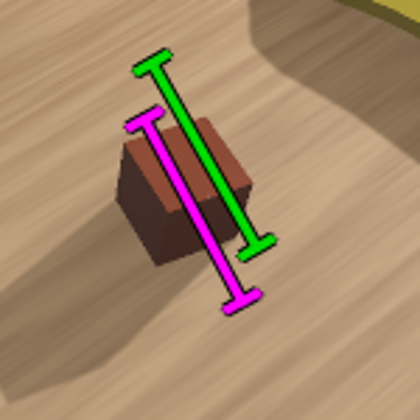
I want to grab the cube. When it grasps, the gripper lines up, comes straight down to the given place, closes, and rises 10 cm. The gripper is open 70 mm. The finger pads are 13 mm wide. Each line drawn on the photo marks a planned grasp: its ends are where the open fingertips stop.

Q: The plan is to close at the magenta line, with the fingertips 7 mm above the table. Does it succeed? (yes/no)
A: yes
